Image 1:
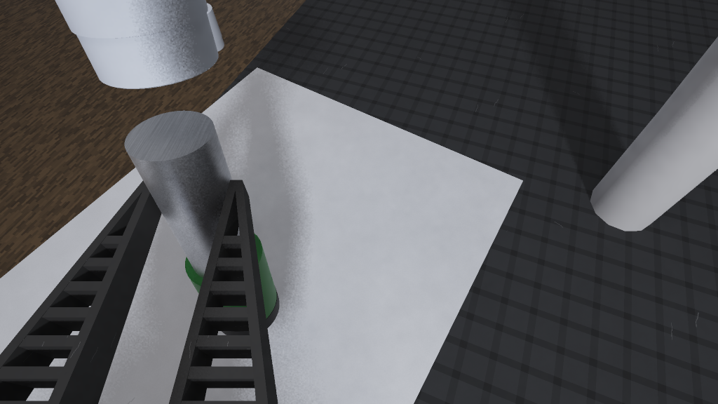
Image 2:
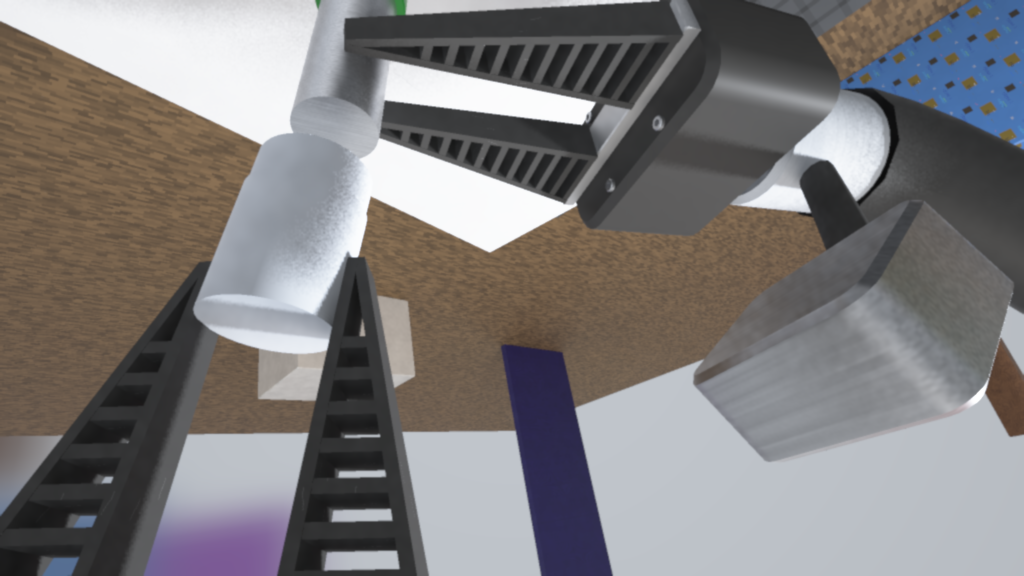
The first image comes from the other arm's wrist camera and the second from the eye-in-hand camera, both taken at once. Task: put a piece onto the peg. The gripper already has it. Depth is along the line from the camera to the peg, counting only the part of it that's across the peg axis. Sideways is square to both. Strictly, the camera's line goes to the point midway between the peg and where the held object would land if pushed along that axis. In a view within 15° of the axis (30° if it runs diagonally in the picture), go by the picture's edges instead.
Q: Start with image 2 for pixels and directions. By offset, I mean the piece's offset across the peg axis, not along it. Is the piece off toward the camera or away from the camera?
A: toward the camera
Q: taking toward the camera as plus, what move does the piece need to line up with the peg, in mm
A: -4.1 mm
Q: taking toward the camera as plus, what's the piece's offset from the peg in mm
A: +4.1 mm
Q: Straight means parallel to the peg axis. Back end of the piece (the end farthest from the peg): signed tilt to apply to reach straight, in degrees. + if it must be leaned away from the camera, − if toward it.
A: -2°
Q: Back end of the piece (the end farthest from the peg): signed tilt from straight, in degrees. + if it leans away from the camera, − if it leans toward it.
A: 2°
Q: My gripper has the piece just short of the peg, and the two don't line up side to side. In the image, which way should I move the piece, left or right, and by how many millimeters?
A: Right, 2.4 mm
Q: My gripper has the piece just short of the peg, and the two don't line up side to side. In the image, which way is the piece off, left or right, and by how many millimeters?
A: Left, 2.4 mm
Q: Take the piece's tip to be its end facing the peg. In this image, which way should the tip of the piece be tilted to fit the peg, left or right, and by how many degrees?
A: Left, 4 degrees
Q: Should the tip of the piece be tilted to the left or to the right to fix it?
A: The tip should be tilted to the left.
